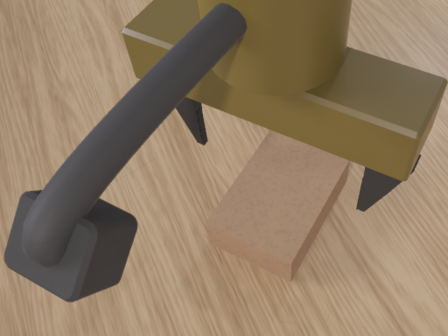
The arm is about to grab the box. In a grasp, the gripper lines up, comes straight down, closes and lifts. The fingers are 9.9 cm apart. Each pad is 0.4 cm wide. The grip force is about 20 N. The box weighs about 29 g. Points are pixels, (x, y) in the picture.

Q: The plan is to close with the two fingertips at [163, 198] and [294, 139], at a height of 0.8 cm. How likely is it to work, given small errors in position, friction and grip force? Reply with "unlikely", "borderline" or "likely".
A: unlikely
